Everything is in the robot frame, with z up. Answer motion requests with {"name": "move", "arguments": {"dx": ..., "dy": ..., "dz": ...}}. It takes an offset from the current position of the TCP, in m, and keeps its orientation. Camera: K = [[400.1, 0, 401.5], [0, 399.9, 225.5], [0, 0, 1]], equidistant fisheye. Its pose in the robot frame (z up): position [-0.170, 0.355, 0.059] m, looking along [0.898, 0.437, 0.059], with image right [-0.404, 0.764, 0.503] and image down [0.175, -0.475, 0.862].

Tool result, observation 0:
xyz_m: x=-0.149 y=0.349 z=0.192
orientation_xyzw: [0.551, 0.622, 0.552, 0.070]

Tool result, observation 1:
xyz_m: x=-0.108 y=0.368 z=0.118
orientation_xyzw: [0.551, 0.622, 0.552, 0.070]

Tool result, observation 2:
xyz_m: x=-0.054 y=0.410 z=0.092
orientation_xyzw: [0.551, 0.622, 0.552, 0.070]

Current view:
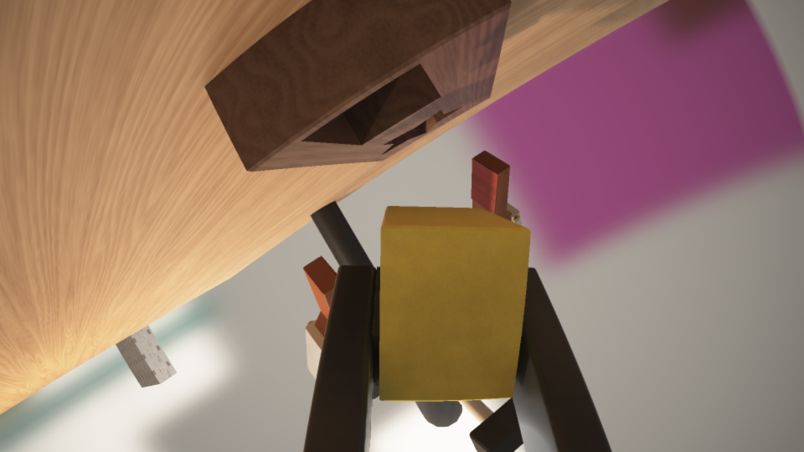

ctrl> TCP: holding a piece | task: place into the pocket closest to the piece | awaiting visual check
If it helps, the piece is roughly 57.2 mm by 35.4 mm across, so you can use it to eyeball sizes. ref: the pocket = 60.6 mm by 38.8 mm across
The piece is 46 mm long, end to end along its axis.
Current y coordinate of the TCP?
0.410
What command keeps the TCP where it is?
{"name": "move", "arguments": {"dx": 0.000, "dy": 0.000, "dz": 0.000}}
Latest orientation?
[0.551, 0.622, 0.552, 0.070]
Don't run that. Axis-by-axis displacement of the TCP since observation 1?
x=0.054 y=0.042 z=-0.026
